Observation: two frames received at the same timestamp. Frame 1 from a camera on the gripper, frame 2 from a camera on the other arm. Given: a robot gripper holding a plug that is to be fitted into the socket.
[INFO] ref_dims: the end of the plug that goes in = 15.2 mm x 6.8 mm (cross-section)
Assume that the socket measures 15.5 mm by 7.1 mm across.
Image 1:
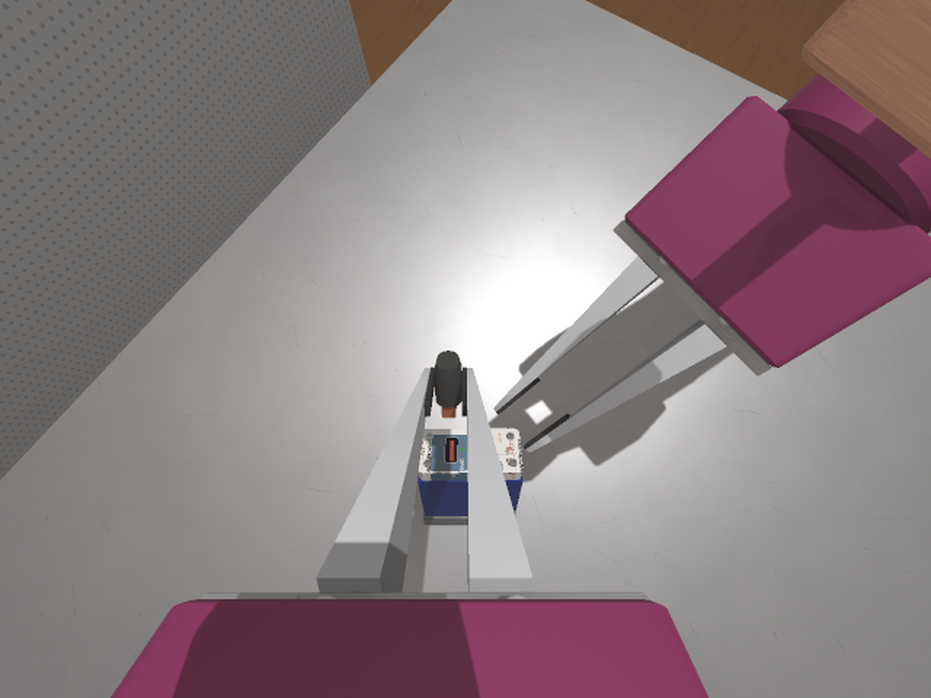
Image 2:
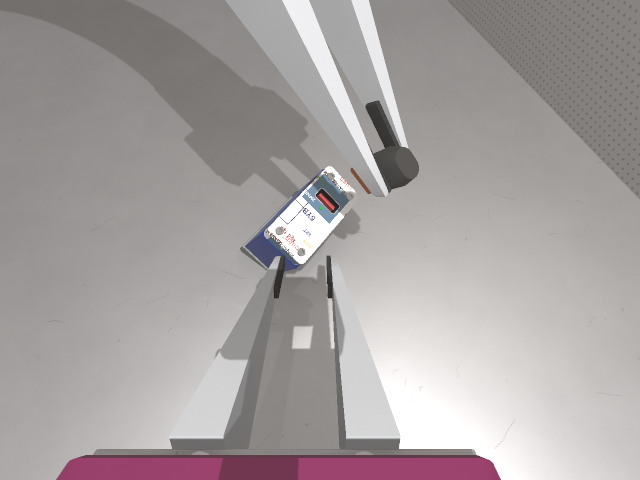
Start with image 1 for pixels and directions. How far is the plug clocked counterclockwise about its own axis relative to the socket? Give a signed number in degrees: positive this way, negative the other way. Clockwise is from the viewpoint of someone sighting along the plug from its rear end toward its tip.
-0.3
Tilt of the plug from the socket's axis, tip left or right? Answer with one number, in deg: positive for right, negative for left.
-0.6
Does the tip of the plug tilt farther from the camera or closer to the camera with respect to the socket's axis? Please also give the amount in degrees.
closer, 9.2°
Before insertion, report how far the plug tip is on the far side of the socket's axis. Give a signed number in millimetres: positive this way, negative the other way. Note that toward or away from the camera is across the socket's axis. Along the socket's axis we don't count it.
-0.1
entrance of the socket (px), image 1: [451, 449]
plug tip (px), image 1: [449, 406]
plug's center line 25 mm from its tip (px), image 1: [448, 367]
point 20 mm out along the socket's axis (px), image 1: [450, 430]
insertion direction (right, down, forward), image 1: [0.00, 0.69, 0.72]
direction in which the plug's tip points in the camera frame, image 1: [0.00, 0.80, 0.60]
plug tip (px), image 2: [362, 178]
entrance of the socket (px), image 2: [327, 201]
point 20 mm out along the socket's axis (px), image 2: [342, 191]
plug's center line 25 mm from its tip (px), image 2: [399, 165]
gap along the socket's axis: 41.6 mm
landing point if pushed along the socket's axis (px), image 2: [327, 201]
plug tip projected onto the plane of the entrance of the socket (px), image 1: [451, 449]
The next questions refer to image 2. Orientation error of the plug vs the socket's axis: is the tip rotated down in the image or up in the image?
up
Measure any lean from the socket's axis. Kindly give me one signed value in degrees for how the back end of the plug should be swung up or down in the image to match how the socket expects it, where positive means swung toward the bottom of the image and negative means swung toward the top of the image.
-6.0°
